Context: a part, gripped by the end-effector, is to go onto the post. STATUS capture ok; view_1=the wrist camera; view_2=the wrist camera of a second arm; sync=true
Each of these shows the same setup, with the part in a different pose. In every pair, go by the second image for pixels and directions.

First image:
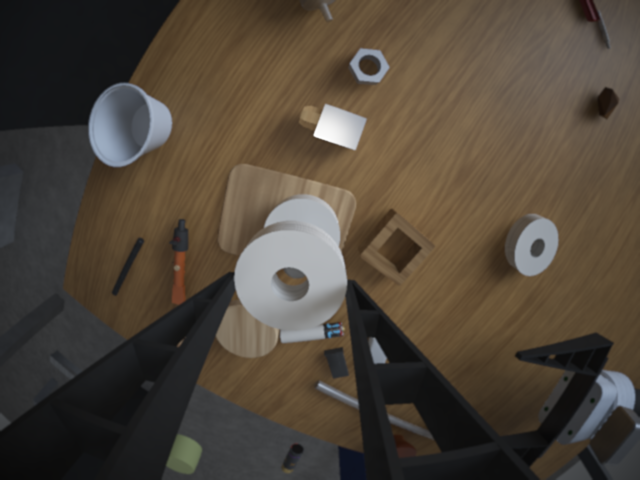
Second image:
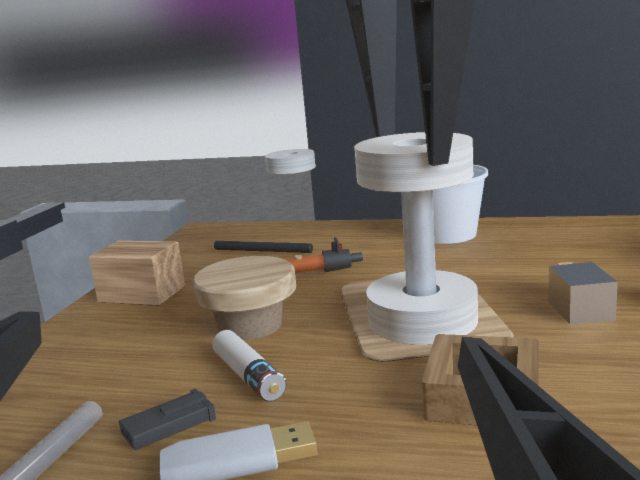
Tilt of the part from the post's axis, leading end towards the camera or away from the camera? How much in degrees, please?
0°
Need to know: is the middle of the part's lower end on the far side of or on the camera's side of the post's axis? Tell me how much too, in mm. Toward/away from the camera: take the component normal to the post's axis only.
1.2 mm to the far side
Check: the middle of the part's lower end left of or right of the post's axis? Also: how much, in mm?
0.6 mm left
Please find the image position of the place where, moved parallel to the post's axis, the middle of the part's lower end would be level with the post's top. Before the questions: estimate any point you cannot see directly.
[414, 184]

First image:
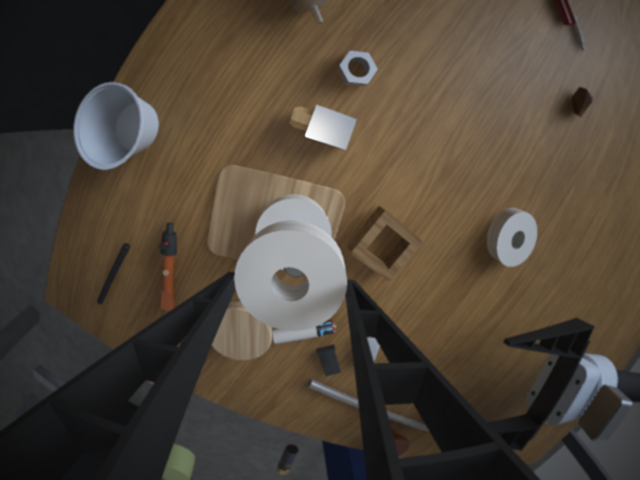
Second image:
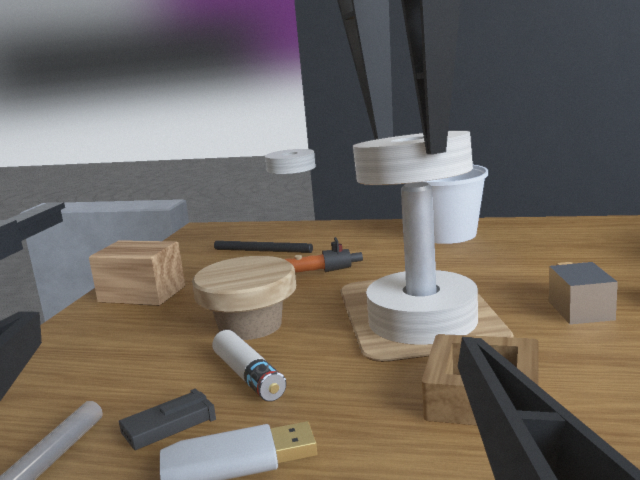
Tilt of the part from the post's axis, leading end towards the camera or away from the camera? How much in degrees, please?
5° towards
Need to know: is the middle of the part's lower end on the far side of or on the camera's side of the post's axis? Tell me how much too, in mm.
1.5 mm to the far side
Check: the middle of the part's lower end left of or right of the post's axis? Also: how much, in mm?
0.7 mm left
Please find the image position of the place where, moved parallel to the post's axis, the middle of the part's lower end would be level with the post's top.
[414, 183]
